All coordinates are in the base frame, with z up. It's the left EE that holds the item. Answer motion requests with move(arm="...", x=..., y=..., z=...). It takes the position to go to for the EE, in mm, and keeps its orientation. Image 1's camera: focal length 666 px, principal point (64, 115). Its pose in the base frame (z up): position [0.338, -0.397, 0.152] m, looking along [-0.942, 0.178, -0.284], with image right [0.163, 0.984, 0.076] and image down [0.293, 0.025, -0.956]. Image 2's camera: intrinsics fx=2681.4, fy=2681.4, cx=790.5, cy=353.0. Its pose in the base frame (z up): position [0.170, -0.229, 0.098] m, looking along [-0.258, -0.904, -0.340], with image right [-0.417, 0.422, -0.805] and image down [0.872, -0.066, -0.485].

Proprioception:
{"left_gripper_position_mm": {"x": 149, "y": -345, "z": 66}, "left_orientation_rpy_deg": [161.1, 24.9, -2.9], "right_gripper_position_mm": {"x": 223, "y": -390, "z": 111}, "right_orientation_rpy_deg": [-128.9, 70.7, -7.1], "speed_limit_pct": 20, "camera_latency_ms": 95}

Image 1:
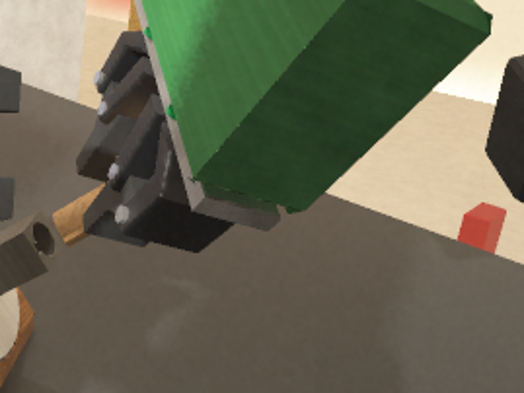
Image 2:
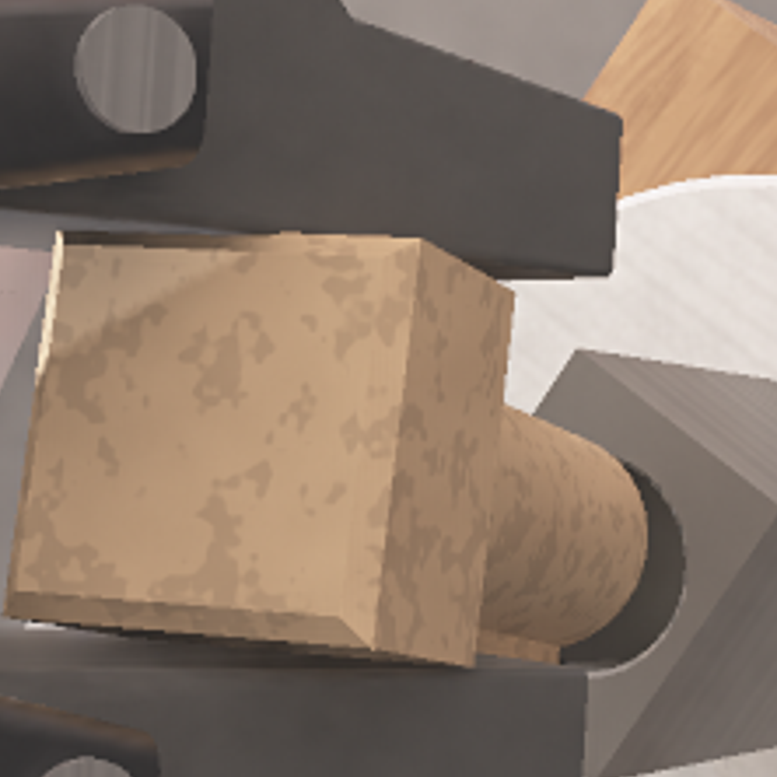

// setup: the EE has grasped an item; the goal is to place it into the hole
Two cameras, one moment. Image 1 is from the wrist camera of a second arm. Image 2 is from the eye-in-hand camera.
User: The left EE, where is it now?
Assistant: {"x": 149, "y": -345, "z": 66}
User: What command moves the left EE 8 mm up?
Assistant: move(arm="left", x=149, y=-345, z=74)
